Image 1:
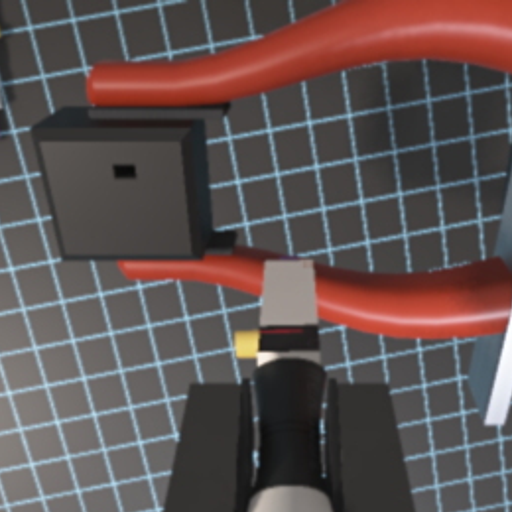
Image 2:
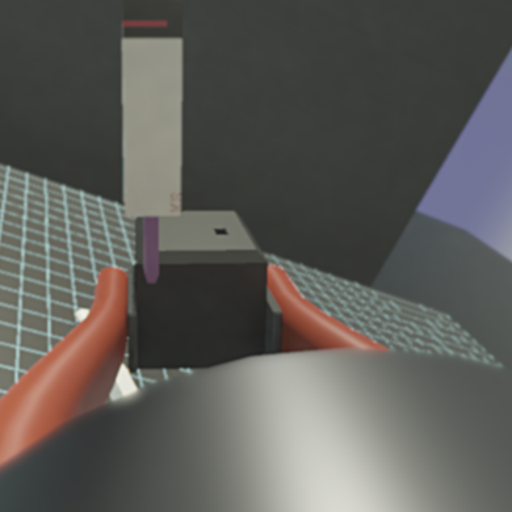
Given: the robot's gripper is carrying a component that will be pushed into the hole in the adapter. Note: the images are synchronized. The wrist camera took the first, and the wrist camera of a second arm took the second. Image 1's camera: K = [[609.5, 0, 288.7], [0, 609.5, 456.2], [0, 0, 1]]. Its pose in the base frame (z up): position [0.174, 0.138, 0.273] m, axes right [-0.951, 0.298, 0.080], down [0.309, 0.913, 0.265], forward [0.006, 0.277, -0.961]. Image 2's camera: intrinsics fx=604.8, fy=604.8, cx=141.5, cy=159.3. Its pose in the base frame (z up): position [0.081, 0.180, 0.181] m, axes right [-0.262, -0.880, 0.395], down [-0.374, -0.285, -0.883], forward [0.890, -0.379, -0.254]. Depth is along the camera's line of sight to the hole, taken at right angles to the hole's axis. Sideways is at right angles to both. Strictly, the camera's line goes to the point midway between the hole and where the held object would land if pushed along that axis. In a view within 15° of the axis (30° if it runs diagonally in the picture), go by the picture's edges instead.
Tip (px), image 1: (289, 258)
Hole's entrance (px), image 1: (124, 171)
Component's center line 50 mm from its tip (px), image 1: (289, 386)
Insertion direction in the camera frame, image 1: [0.00, -0.63, 0.78]
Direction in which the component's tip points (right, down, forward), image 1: [0.00, -0.63, 0.78]
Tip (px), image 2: (151, 280)
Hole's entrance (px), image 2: (221, 231)
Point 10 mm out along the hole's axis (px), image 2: (222, 186)
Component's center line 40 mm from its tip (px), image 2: (150, 30)
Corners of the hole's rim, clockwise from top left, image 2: (213, 228), (225, 228), (228, 234), (216, 234)
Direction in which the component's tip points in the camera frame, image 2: [0.00, 0.98, 0.20]
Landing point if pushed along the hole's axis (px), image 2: (151, 294)
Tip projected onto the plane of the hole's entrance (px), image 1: (289, 253)
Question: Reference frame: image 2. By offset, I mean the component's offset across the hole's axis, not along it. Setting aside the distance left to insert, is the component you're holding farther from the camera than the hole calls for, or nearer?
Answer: Nearer
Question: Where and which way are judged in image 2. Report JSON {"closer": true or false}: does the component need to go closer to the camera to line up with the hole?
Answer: {"closer": false}
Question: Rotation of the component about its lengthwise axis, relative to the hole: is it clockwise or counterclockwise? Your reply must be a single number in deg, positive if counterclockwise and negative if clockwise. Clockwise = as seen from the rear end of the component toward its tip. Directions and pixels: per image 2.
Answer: 2
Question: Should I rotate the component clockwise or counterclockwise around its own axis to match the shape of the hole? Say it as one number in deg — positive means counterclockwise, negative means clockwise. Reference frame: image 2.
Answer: -2
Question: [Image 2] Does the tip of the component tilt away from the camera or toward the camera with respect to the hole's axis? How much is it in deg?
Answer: 0 degrees
